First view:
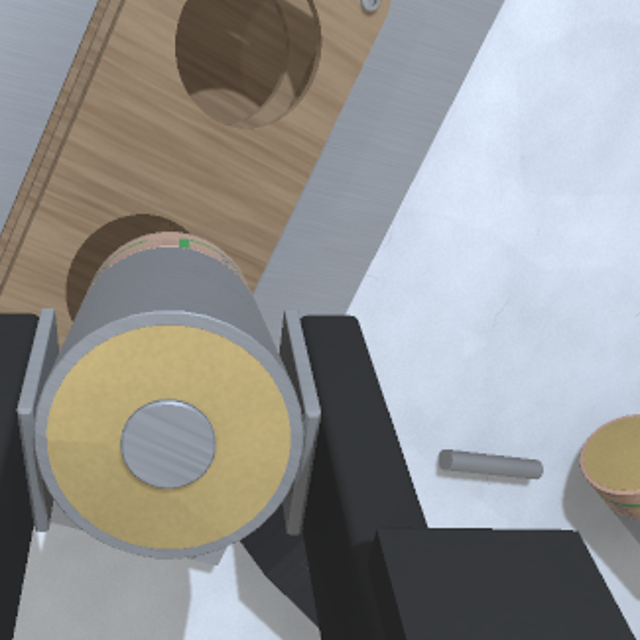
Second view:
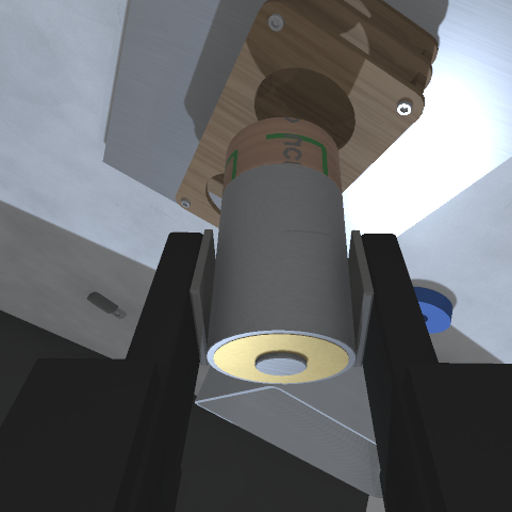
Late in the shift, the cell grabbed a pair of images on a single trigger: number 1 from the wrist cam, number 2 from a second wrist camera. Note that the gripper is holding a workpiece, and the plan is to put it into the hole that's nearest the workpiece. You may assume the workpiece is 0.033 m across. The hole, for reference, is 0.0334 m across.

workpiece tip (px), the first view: [169, 314]
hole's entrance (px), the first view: [139, 289]
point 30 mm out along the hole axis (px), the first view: [183, 327]
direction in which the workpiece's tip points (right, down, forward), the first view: [0.02, -0.29, 0.96]
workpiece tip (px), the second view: [282, 160]
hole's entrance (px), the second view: [303, 115]
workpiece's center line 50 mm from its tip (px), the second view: [281, 316]
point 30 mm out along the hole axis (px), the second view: [272, 181]
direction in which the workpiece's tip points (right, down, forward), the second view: [0.02, -0.83, 0.56]
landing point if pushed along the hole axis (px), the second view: [303, 115]
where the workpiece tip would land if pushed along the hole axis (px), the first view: [139, 289]
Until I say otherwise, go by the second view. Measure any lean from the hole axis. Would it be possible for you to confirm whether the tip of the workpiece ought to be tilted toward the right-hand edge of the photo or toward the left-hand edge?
It ought to be tilted toward the right-hand edge.
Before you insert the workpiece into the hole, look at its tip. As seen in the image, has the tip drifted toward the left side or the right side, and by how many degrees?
The left side, 18 degrees
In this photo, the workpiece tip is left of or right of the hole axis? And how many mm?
0.0 mm
